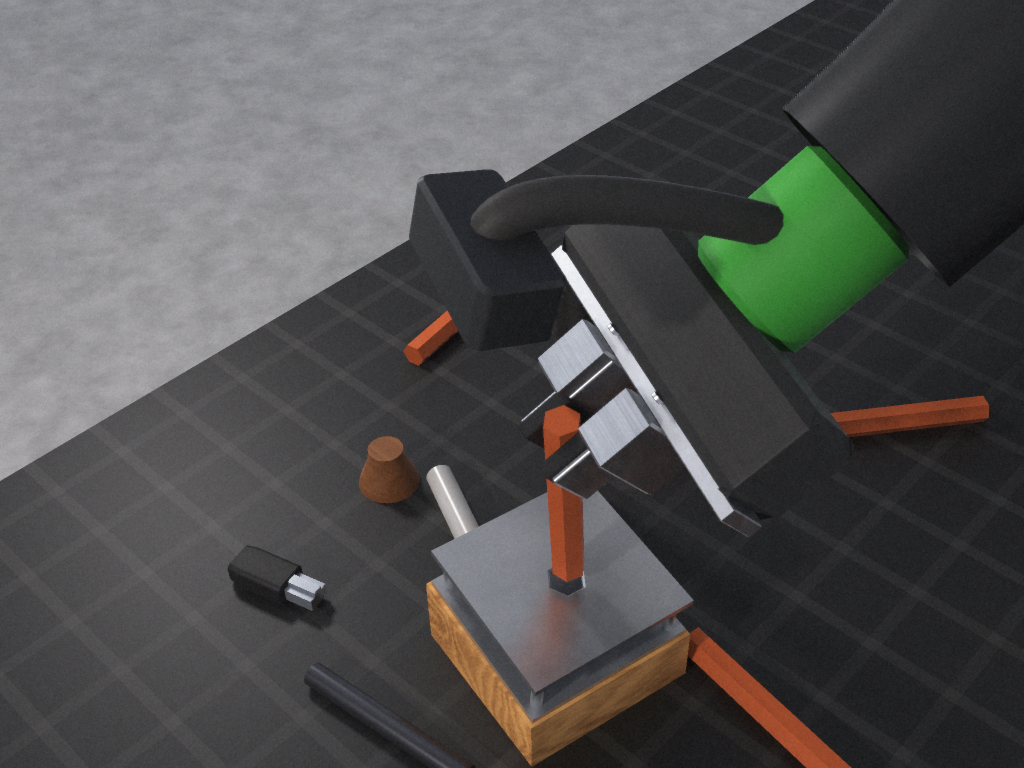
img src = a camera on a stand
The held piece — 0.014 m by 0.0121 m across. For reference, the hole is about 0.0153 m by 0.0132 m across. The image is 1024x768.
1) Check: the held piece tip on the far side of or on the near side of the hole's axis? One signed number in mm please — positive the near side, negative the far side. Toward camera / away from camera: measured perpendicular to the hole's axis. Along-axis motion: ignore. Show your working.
Leading end at (568, 567), hole at (566, 578)
Gap along the axis ≈ 7.8 mm
Pushed straight in, it lands at (567, 578)
Its miss has a component of 0.5 px to the far side
Scale that way ≈ 2.06 px/mm
Offset = 0.5 / 2.06 = 0.2 mm
So: -0.2
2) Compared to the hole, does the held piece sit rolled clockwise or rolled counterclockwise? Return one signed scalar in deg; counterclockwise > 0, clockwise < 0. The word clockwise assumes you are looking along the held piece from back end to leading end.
-11
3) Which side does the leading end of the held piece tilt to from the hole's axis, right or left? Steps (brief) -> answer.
Leading end at (568, 567)
50 mm back along its center line: (565, 495)
If it were straight, that would be at (578, 490)
The difference has a component of 12.7 px left
At about 2.7 px/mm, that's 12.7 / 2.7 = 4.7 mm
Its back end leans asin(4.7 / 50) = 5° that way, so its leading end points right
So: right
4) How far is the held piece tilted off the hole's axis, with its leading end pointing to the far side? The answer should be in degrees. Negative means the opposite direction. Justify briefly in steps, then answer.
If it were straight, the held piece would be seen about 35° from end-on
It's seen about 32° from end-on
Its back end leans 35 - 32 = 3° to the near side, so its leading end points to the far side
So: 3
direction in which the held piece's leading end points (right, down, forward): [0.06, 0.65, 0.76]
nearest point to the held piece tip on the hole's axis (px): (567, 567)
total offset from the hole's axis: 0.3 mm
